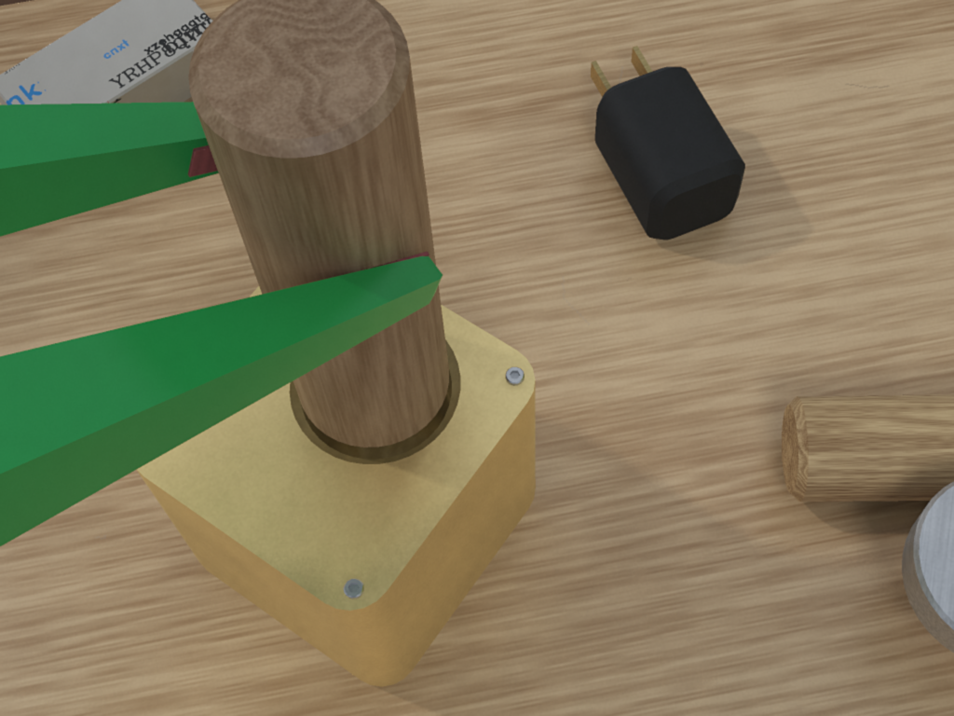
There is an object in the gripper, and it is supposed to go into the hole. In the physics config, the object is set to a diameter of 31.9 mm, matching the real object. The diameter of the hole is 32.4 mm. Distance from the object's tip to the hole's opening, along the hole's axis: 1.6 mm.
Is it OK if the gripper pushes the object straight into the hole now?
Yes. It's lined up and straight, so push it straight in.
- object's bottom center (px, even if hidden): (374, 380)
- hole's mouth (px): (375, 384)
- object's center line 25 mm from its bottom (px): (360, 324)
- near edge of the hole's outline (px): (391, 452)
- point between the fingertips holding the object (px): (372, 197)
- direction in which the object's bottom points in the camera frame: [0.04, 0.45, 0.89]
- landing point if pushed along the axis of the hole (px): (375, 384)
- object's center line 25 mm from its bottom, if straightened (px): (360, 325)
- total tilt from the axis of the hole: 0°
